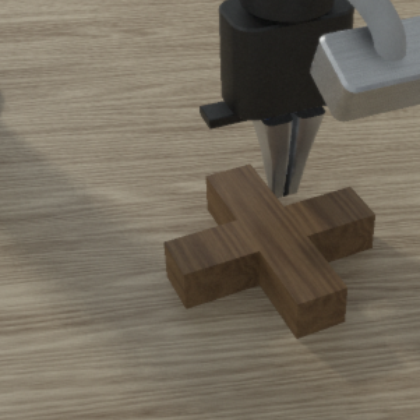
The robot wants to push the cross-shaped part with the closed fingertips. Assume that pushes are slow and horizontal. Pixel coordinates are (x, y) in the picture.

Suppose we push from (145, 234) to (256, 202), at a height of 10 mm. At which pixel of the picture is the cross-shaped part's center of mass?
(271, 245)

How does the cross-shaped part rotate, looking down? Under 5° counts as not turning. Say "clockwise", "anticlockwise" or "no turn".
clockwise
